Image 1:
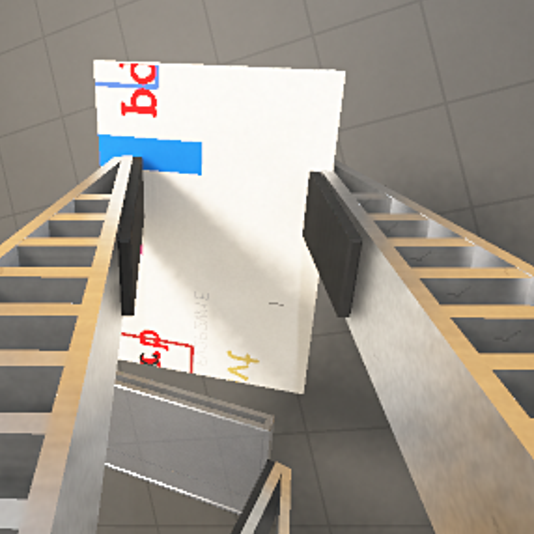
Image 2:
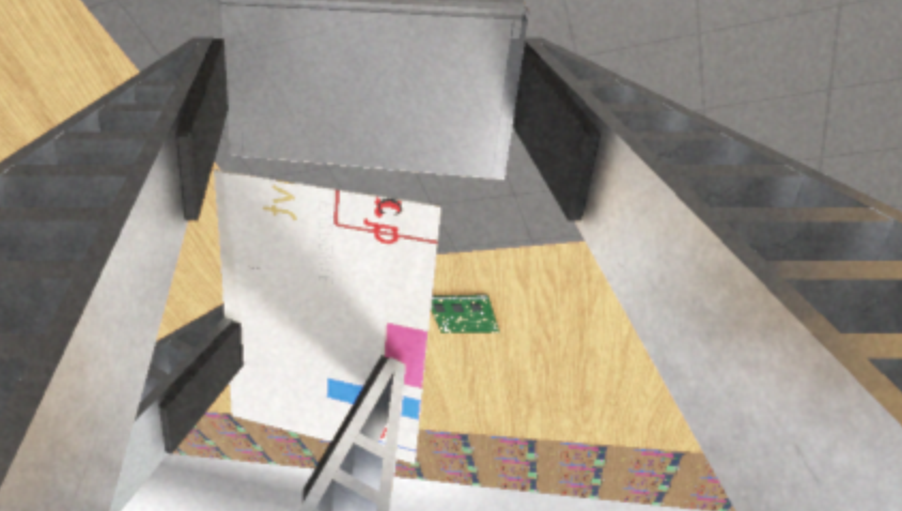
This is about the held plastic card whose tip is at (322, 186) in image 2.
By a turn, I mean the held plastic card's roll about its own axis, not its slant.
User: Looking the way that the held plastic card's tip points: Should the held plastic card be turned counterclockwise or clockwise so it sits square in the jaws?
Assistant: counterclockwise
